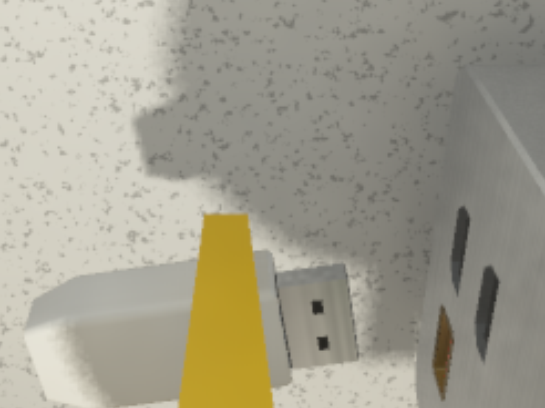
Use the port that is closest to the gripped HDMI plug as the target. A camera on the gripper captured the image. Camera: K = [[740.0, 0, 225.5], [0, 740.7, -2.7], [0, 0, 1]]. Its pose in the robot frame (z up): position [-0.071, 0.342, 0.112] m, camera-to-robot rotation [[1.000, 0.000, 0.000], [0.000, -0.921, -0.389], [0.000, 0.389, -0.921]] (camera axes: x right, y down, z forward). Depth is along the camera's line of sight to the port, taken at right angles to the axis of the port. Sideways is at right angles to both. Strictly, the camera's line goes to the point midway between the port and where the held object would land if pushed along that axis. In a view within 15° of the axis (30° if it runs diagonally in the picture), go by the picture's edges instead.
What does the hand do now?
Tilt the gripped HDMI plug's back end 7 deg toward the top of the picture and 7 deg to the near side, pivoting on its tip. Move the gripped HDMI plug 4 mm to the far side. Then push it straight in.
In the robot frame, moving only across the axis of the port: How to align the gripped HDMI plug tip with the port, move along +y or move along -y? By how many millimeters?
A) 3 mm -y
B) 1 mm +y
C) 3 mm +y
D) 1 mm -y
A
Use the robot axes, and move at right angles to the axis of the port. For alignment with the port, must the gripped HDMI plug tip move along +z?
no
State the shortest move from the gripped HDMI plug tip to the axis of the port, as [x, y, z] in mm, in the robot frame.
[0.0, -2.9, -2.3]
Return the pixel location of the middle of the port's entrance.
(485, 309)
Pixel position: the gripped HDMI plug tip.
(351, 307)
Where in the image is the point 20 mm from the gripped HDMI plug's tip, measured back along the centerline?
(198, 327)
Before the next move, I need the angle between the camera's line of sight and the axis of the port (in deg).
72
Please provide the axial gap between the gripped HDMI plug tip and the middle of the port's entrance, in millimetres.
18
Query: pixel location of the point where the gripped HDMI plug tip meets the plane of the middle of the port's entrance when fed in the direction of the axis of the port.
(494, 307)
